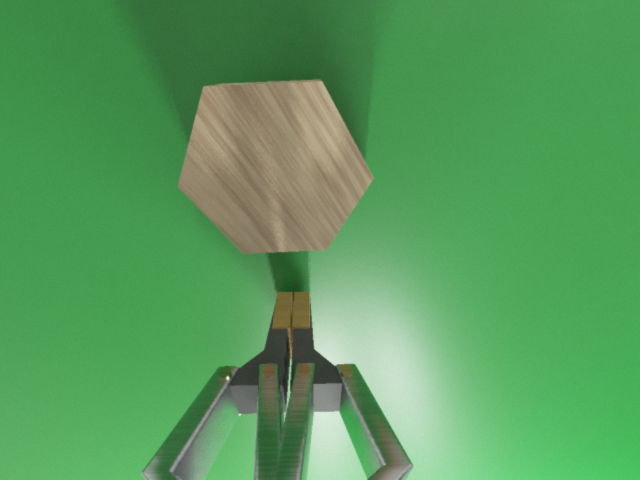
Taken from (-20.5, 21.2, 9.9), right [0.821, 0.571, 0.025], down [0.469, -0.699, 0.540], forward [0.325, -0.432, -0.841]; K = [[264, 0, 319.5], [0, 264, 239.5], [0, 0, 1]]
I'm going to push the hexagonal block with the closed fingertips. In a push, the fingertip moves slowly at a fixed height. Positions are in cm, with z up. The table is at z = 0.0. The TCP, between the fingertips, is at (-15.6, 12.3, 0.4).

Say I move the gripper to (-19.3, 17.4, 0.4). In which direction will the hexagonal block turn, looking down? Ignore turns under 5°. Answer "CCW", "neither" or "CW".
neither
